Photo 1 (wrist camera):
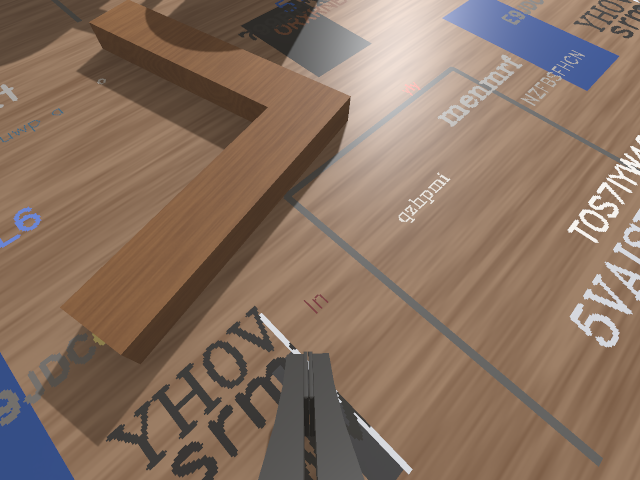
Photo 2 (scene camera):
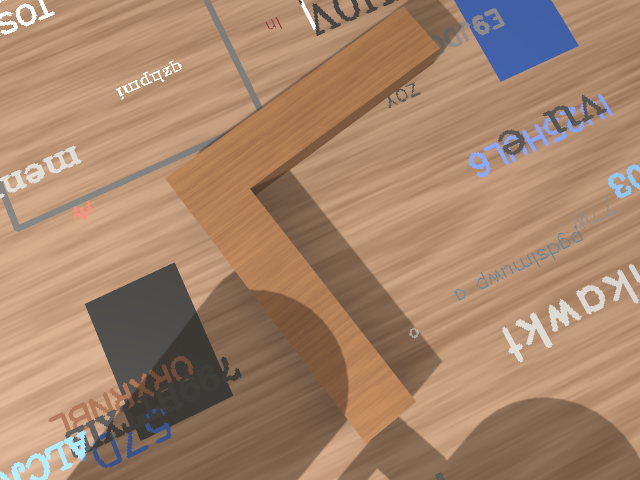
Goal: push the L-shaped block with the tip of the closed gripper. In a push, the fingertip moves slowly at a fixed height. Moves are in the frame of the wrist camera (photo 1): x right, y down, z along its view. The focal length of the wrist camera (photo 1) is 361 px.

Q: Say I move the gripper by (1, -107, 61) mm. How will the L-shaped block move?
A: It slides, and turns counterclockwise by about 10° (seen from above).

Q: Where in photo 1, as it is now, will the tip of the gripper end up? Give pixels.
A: (314, 110)

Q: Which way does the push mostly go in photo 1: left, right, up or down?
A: up

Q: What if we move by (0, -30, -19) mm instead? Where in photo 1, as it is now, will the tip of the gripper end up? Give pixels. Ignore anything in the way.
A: (306, 283)
